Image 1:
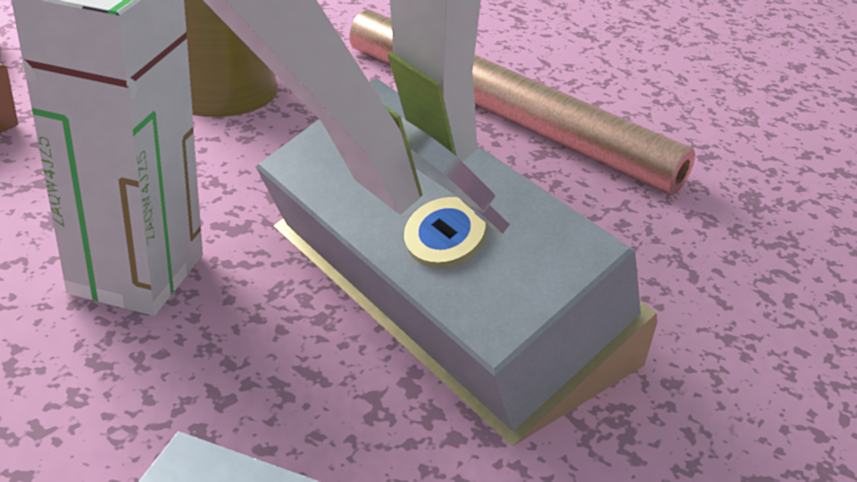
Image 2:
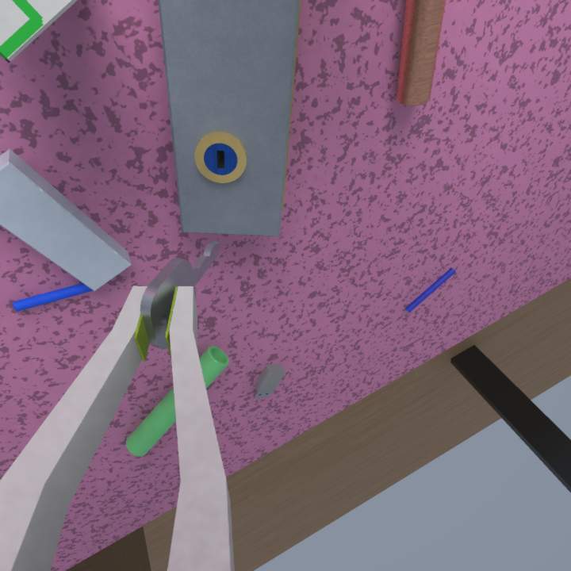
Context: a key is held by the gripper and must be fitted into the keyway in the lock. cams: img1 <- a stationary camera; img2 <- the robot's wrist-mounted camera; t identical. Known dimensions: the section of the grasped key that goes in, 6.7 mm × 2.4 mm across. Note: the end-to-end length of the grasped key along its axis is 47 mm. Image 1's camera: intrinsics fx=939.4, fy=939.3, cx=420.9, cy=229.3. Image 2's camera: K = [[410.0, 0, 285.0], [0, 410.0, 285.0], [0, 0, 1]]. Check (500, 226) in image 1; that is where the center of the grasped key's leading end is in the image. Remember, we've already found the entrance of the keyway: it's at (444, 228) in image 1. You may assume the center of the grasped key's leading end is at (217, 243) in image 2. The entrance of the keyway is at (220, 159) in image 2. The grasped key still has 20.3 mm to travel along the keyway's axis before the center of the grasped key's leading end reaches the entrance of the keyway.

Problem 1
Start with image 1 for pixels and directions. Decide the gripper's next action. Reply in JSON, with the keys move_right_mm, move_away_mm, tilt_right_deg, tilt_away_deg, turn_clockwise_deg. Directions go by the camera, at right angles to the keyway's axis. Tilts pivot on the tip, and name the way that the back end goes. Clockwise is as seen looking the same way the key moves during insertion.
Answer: {"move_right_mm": -11.7, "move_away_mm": 21.5, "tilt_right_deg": 17, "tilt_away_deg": 12, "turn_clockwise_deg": 2}
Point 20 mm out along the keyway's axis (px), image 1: (425, 171)
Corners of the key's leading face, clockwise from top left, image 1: (500, 219), (507, 224), (500, 233), (493, 229)
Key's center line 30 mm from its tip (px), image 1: (434, 164)
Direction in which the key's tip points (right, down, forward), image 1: [0.46, 0.36, 0.81]
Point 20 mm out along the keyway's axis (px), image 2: (216, 184)
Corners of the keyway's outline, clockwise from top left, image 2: (216, 150), (224, 150), (224, 168), (217, 168)
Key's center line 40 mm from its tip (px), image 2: (161, 315)
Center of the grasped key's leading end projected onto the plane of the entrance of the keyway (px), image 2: (221, 215)
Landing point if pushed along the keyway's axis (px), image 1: (515, 285)
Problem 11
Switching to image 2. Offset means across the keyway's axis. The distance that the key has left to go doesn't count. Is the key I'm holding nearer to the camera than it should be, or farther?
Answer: It's farther than it should be.
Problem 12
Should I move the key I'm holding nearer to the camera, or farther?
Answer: I should move it nearer.
